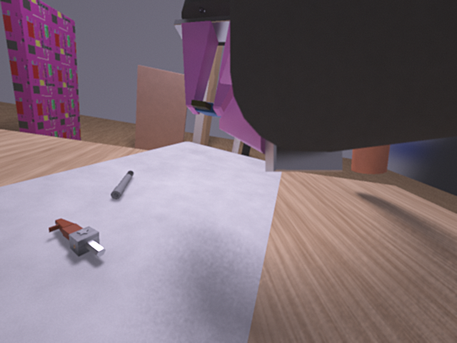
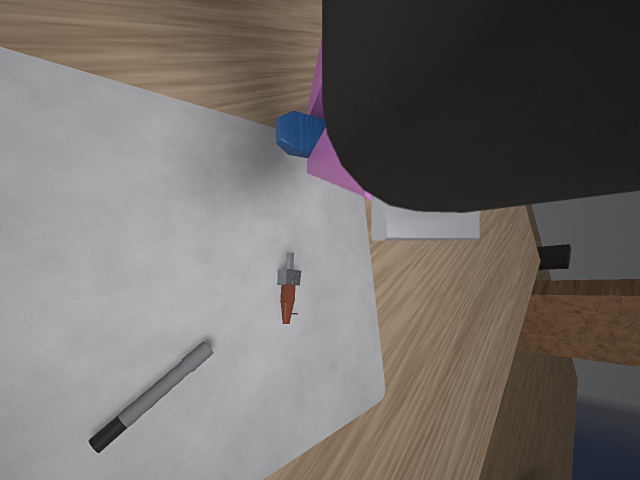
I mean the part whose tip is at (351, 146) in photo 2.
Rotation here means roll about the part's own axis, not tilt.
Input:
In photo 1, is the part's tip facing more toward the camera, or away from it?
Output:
Toward
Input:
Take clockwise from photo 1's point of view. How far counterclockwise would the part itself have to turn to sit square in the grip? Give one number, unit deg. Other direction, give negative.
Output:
4.4
